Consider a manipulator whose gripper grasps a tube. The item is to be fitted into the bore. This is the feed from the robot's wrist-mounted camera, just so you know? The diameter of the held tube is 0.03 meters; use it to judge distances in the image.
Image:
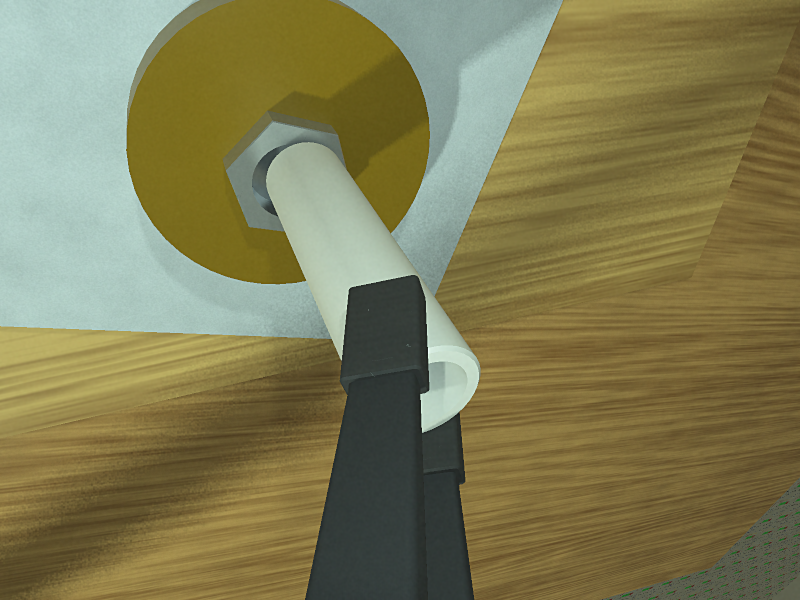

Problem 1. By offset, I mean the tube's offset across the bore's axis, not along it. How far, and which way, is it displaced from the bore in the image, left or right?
4.9 mm right
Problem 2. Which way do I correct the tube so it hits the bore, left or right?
left
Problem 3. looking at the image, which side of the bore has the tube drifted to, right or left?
right
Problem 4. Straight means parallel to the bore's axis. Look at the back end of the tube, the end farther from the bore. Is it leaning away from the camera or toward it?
Away
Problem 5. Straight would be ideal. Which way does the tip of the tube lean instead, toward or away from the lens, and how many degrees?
Toward the lens, 2°
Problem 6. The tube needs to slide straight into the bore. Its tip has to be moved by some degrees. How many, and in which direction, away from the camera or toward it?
2 degrees, away from the camera.
